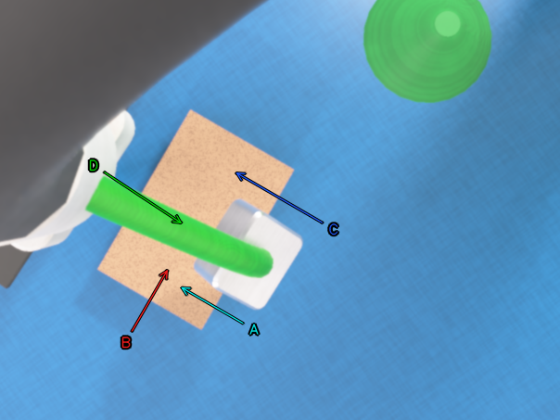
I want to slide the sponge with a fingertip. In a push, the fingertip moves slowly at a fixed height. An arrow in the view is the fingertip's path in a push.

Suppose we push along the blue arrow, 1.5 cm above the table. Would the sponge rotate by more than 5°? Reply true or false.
true
